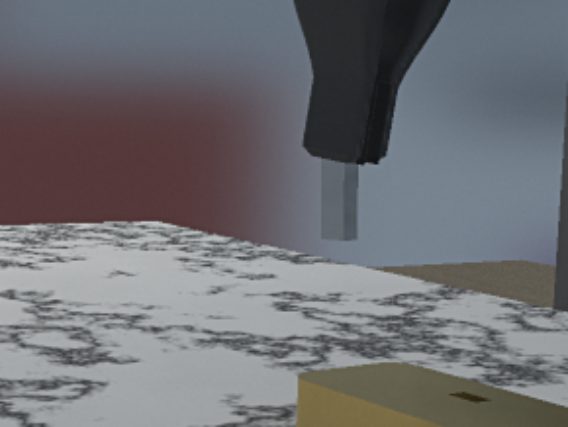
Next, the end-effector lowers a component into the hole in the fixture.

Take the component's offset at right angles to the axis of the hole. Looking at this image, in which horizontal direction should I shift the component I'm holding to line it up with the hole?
To the right.

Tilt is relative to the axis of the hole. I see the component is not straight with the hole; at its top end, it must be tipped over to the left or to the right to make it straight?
It must be tipped to the right.

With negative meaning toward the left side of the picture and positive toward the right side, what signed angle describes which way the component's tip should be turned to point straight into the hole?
-2°

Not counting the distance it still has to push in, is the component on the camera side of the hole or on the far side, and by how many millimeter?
On the far side, 22 mm.

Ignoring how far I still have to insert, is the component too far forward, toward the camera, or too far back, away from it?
It's too far back.
